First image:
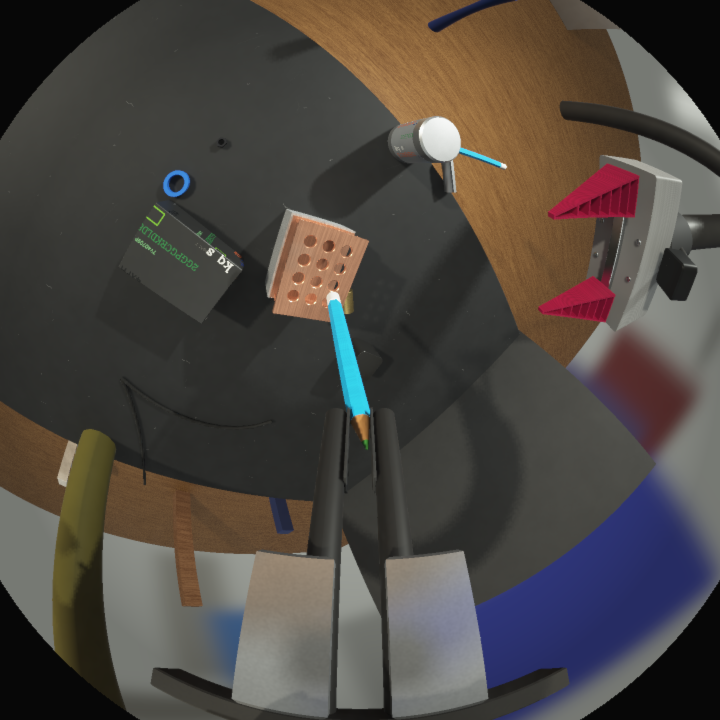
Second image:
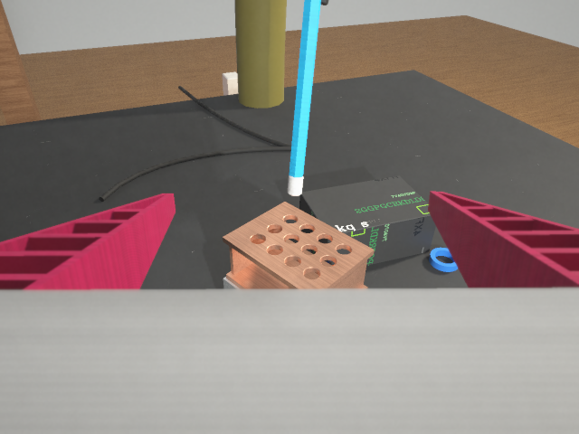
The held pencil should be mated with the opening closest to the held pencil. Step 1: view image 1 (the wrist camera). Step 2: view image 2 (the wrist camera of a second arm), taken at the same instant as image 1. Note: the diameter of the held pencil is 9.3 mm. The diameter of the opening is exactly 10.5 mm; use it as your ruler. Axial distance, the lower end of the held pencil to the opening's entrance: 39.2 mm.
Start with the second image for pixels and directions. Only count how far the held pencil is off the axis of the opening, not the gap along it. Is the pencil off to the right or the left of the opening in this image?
The right

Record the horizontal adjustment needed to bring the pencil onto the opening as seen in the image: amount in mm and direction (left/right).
1 mm left

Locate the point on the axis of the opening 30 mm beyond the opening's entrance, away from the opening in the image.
(292,202)

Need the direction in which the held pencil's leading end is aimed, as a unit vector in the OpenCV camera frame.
[-0.08, 0.90, 0.43]

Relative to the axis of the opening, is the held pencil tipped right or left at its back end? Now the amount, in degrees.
3.7 degrees right

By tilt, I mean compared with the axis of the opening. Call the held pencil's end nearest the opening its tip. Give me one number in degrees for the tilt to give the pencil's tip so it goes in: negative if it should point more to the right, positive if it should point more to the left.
-3.7°

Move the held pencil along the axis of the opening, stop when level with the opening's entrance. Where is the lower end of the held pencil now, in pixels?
(293,242)

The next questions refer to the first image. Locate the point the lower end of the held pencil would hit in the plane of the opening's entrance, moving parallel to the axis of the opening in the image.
(320,279)

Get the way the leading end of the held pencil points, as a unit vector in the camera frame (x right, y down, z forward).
[-0.18, -0.62, 0.76]

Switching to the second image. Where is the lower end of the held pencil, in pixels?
(294,193)

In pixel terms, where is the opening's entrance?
(291,238)

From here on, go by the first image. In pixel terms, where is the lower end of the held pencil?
(332,297)

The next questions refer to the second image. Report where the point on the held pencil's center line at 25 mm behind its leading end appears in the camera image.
(297,155)

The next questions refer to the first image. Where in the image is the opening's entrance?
(316,282)

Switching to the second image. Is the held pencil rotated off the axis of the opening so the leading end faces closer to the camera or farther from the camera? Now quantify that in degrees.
10.4 degrees closer

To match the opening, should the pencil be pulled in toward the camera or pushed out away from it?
Pushed out

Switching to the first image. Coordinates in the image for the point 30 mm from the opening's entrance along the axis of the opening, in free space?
(325,295)
